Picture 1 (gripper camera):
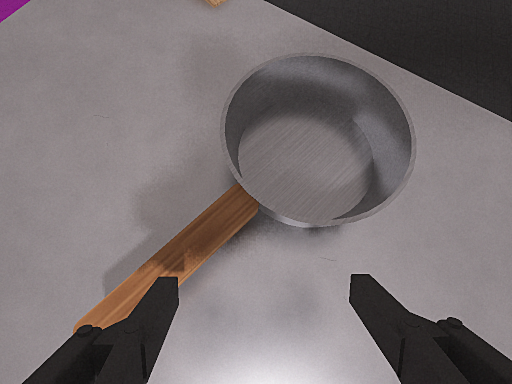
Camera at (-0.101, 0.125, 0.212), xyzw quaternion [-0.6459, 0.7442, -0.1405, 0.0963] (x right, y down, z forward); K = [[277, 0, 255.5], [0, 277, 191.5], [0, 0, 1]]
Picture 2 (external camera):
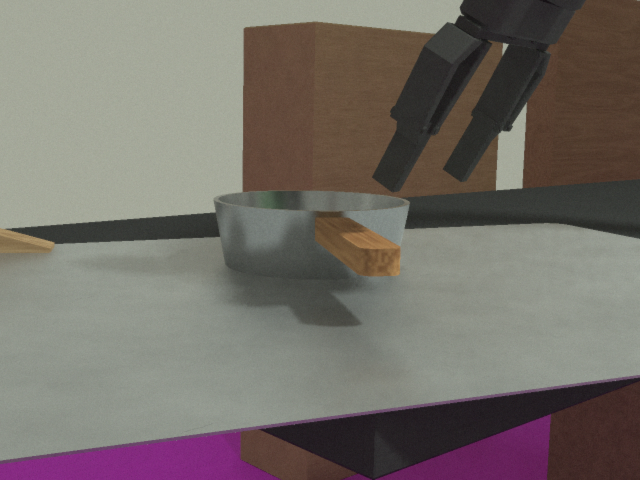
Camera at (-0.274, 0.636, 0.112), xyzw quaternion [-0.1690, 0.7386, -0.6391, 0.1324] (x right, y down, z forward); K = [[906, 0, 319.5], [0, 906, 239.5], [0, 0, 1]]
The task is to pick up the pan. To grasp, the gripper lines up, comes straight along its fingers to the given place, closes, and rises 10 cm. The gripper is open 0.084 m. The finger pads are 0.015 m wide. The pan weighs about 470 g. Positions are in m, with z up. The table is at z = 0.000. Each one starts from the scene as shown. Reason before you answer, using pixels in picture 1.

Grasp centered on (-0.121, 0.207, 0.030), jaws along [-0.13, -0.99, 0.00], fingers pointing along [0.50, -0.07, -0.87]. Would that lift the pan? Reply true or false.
Open fingertips: (31, 350) and (181, 347)
Their height above the table: 0.030 m
Way in: clear.
The fingers overlap it by 0.011 m from their tips.
They meet a corner or a slope.
That's too steep for friction to hold.
Answer: false

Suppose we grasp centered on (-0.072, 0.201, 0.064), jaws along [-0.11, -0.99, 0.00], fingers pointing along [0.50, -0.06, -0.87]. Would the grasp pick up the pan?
Open fingertips: (7, 255) and (174, 250)
Their height above the table: 0.064 m
Way in: clear.
Between the pads: nothing. They close 0.022 m short of it.
Answer: No
